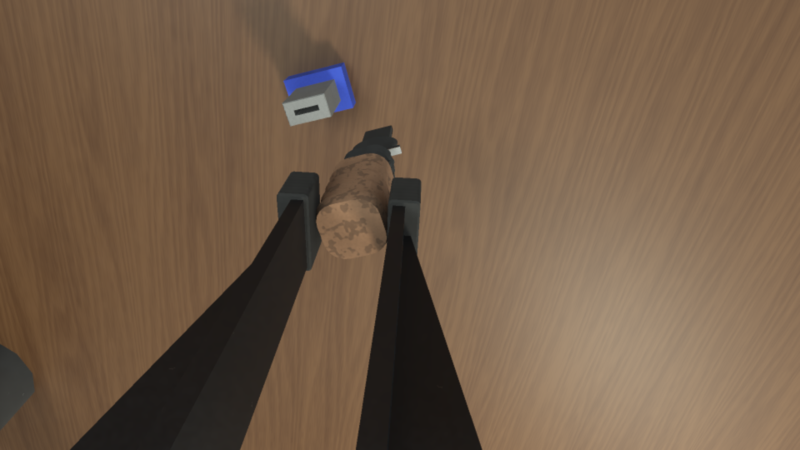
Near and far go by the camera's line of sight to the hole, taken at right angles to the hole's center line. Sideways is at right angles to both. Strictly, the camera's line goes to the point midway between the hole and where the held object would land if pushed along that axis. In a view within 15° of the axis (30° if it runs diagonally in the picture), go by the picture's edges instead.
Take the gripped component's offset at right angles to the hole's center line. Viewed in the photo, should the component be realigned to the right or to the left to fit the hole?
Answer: Left
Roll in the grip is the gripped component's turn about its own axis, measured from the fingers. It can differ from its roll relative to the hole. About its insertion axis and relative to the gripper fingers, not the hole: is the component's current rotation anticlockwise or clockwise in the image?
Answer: anticlockwise
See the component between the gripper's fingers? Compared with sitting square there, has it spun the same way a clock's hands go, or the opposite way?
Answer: It has spun the opposite way to a clock's hands, by 18°.
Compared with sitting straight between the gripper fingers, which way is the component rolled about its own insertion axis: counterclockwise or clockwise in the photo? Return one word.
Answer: counterclockwise
